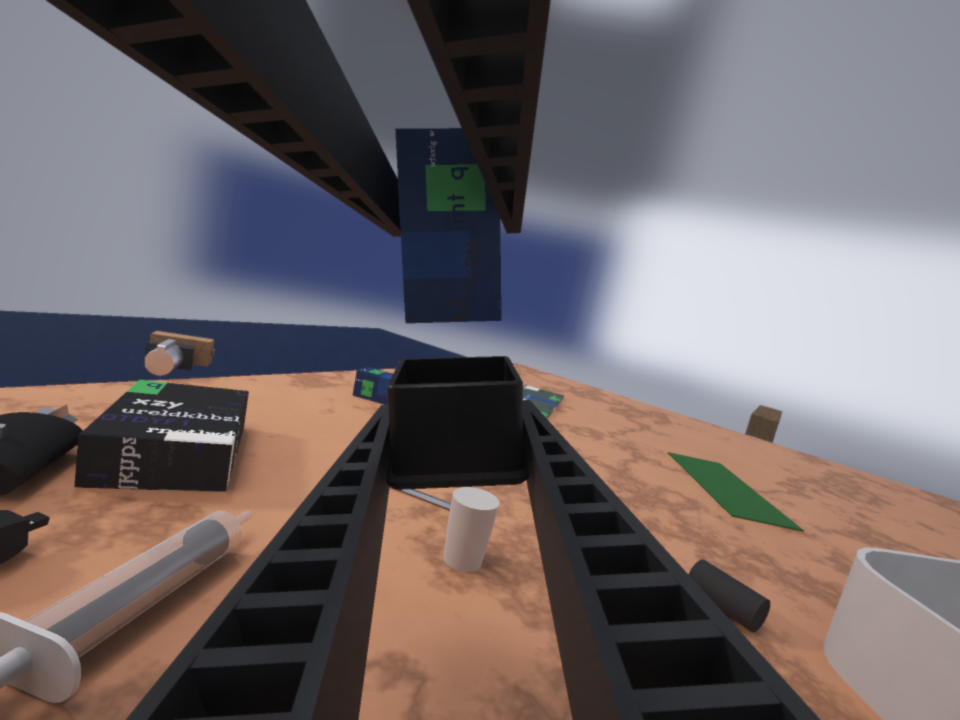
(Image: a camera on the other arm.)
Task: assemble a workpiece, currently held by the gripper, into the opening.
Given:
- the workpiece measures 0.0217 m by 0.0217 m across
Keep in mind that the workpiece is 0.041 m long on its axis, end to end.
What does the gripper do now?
It's lined up and straight, so slide it straight in.
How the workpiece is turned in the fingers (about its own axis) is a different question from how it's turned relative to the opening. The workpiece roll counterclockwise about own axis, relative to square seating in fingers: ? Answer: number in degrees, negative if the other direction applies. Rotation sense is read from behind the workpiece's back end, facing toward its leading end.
17
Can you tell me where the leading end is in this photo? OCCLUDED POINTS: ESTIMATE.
(453, 316)
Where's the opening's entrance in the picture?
(455, 369)
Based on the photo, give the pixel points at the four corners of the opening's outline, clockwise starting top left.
(405, 359), (503, 356), (516, 380), (393, 384)
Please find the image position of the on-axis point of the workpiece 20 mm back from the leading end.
(450, 233)
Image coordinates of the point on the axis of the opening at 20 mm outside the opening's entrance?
(452, 288)
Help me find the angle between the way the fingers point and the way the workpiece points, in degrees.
63
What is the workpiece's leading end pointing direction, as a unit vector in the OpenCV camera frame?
[0.02, 0.98, 0.20]
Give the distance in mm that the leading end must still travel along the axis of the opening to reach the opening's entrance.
13.0 mm
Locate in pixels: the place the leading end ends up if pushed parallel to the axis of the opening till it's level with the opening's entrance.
(455, 367)
